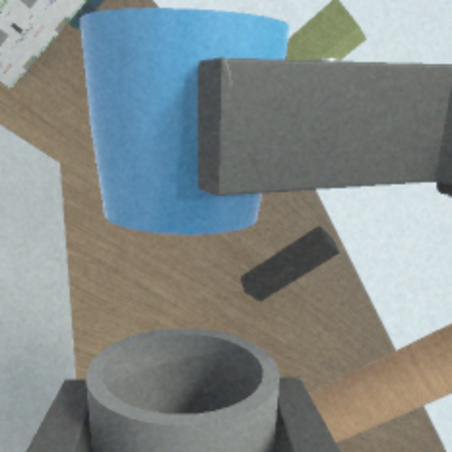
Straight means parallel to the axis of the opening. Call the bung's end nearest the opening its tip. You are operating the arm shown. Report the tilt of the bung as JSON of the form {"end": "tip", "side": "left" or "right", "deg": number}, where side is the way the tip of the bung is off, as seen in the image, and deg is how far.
{"end": "tip", "side": "left", "deg": 2}
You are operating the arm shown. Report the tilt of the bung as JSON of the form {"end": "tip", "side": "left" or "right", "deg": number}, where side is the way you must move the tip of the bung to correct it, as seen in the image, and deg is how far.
{"end": "tip", "side": "right", "deg": 2}
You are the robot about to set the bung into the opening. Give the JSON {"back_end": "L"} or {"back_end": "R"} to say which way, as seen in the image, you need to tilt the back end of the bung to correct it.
{"back_end": "L"}
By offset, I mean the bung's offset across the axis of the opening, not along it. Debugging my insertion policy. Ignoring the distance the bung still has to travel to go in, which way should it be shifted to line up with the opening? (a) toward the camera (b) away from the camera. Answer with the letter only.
a
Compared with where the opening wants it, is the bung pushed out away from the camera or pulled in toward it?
Pushed out
